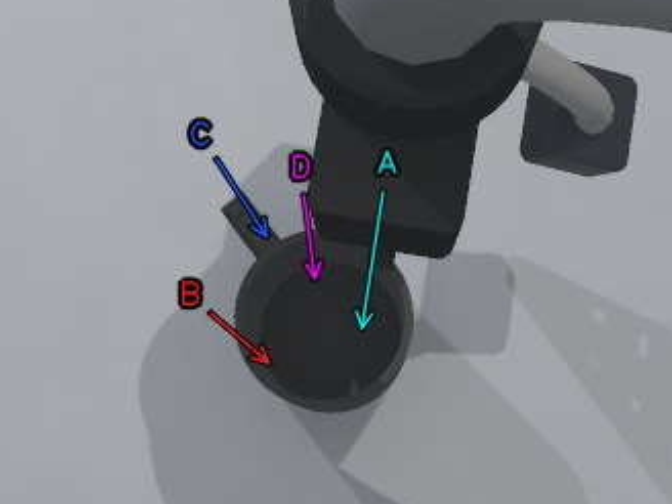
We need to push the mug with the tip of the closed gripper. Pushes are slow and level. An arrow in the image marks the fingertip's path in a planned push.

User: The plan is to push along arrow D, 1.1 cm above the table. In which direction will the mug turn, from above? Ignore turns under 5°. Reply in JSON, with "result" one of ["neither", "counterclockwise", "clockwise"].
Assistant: {"result": "neither"}
